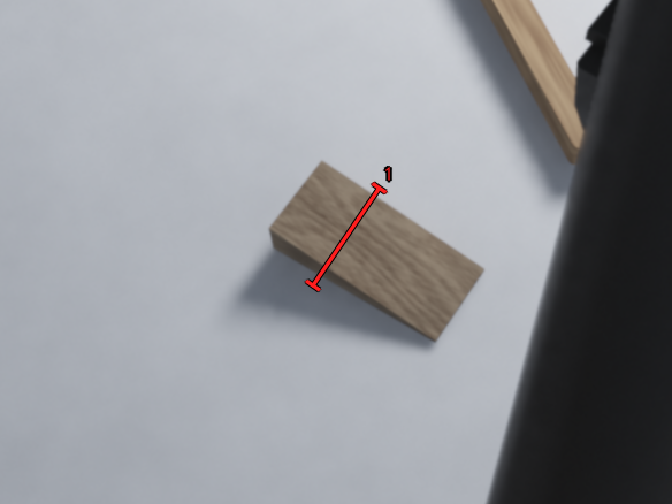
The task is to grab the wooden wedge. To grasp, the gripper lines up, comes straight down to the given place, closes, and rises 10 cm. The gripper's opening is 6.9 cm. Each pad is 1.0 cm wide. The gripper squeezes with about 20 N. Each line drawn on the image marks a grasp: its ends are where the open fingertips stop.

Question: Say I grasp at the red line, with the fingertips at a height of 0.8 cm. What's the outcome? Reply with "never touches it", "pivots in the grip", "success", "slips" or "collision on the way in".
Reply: success
